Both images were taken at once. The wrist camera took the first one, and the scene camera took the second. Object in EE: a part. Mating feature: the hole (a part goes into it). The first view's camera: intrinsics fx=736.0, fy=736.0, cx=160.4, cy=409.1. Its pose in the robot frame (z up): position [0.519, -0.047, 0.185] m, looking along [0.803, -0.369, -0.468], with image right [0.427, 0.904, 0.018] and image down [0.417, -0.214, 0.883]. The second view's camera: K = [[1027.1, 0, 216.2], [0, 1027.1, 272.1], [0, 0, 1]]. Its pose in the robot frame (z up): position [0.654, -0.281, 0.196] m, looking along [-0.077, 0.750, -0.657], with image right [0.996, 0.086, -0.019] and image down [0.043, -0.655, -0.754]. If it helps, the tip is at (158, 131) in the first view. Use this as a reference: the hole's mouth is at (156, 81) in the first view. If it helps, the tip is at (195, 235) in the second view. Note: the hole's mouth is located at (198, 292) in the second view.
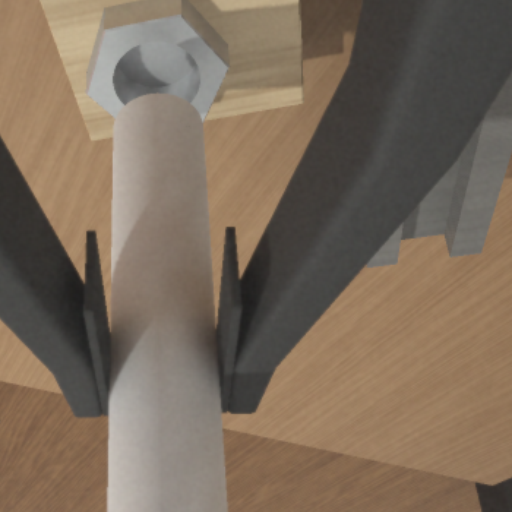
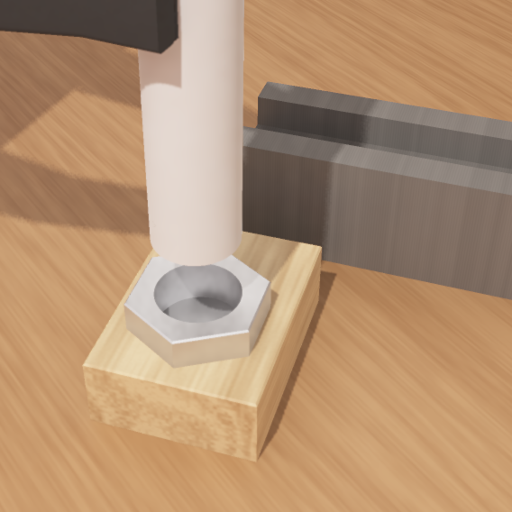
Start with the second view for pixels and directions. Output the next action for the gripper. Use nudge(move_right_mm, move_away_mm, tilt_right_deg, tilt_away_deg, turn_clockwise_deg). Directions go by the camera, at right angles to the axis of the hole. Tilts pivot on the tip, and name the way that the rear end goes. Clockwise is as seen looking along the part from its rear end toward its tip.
nudge(0.0, -0.1, -1, 0, 0)
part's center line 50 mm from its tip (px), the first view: (162, 306)
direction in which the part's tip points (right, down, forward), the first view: [-0.02, -0.89, 0.46]
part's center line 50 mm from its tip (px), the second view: (190, 41)
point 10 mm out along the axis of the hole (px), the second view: (196, 260)
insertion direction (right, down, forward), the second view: [0.02, 0.75, 0.66]
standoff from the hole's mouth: 17.4 mm
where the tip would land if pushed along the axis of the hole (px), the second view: (198, 291)
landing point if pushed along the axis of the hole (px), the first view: (157, 81)
